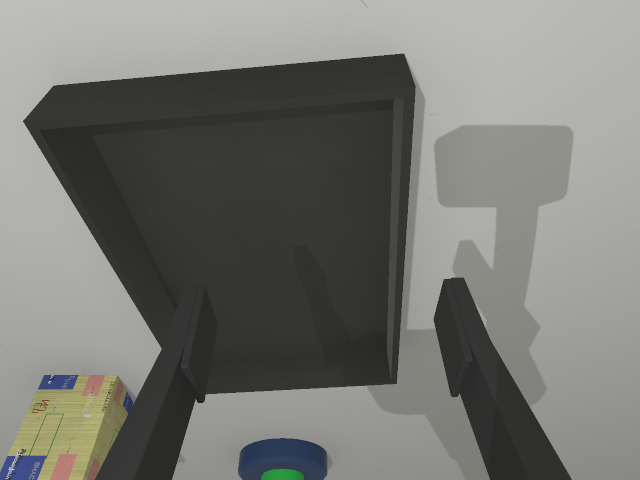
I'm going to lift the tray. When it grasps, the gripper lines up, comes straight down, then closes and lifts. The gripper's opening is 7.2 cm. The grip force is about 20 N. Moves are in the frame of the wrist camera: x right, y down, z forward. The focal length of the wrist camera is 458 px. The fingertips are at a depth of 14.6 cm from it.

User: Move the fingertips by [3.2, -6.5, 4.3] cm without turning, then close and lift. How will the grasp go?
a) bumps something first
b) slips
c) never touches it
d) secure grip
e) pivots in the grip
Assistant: d
